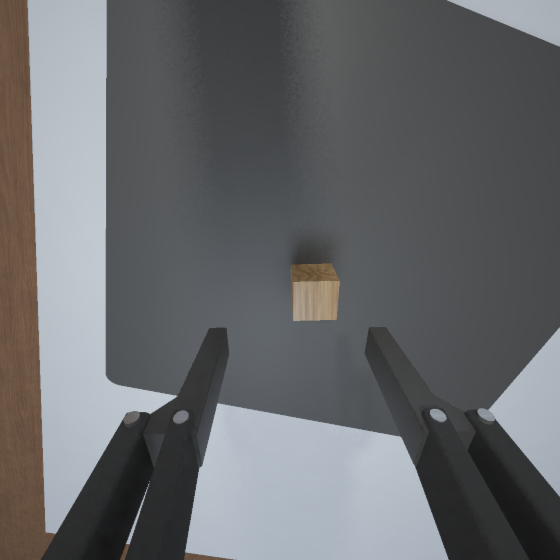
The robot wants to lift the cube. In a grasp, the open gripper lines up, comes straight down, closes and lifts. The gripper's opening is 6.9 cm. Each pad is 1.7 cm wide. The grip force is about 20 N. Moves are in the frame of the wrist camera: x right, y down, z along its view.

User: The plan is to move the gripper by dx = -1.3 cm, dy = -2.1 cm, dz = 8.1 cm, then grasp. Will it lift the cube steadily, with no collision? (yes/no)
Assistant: no
